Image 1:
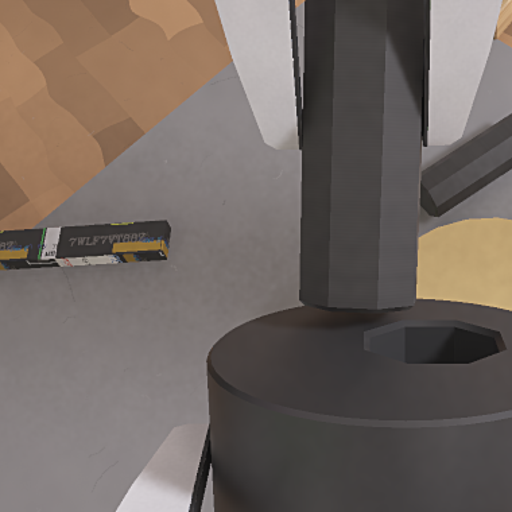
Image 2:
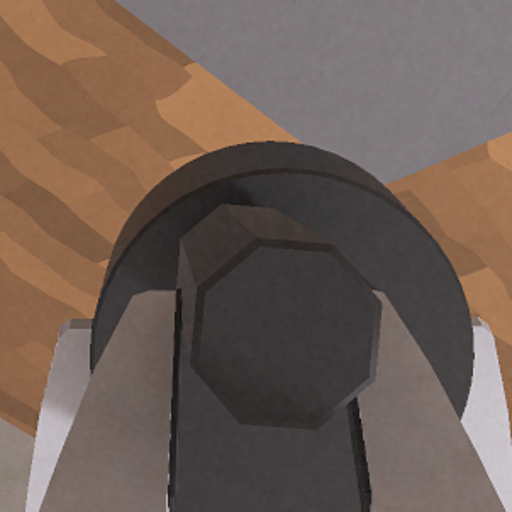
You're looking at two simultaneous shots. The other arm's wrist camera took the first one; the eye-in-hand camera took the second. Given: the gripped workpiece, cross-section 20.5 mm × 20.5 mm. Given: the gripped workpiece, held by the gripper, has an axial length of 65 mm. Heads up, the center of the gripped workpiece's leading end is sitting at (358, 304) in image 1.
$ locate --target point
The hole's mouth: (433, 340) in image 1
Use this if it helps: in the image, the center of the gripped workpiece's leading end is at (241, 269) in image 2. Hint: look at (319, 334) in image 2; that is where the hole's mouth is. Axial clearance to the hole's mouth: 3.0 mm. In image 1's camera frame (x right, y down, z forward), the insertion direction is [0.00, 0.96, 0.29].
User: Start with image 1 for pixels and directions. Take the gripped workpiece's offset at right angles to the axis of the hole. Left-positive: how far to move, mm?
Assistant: -13 mm
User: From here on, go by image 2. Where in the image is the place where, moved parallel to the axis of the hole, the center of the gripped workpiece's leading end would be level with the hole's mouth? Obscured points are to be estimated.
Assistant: (240, 264)
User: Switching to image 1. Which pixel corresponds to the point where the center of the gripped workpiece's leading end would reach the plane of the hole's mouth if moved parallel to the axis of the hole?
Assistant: (358, 320)
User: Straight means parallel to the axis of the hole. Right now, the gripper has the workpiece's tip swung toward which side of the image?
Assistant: Left
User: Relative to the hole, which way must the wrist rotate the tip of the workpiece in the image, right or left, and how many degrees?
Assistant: Right, 2 degrees
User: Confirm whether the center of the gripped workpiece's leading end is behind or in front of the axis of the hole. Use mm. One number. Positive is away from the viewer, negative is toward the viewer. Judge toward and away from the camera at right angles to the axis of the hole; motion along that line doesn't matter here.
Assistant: 11
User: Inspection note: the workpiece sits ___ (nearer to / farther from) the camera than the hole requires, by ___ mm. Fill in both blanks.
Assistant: Farther from, 11 mm
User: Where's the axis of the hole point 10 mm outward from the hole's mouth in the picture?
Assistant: (434, 284)
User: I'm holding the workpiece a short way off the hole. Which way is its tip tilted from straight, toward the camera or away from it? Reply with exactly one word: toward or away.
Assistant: toward
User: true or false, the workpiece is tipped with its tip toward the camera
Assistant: true
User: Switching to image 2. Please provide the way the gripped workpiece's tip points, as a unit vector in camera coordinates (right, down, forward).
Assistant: [-0.05, -0.01, 1.00]
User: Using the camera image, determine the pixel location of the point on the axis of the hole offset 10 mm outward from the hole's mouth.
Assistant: (326, 352)
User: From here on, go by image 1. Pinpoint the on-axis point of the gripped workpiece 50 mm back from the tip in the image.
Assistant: (366, 20)
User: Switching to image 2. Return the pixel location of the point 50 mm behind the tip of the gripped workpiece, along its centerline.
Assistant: (273, 314)
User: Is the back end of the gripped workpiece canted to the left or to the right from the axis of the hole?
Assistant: Right
